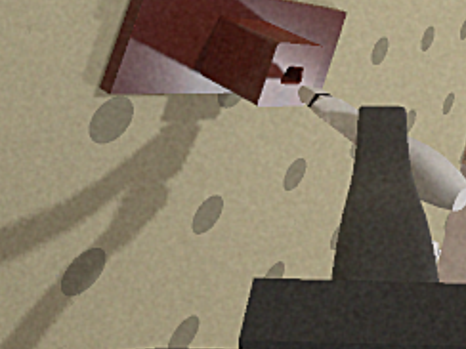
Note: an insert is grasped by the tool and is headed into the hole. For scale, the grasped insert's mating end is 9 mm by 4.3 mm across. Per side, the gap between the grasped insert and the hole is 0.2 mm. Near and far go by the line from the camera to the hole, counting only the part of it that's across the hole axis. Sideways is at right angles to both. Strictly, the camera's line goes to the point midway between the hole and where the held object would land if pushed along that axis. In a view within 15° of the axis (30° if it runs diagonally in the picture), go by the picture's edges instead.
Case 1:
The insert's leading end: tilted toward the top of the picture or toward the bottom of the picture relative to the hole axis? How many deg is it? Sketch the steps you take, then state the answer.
Leading end at (303, 88)
50 mm back along its center line: (441, 184)
If it were straight, that would be at (453, 163)
The difference has a component of 23.7 px toward the bottom of the picture
At about 4.24 px/mm, that's 23.7 / 4.24 = 5.6 mm
Its tail end leans asin(5.6 / 50) = 6° that way, so its leading end points toward the top of the picture
Answer: up, 6°
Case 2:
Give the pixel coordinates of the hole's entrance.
(293, 75)
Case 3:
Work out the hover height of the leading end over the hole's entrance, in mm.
4.9 mm
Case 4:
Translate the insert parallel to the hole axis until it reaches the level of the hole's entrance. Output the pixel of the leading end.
(291, 82)
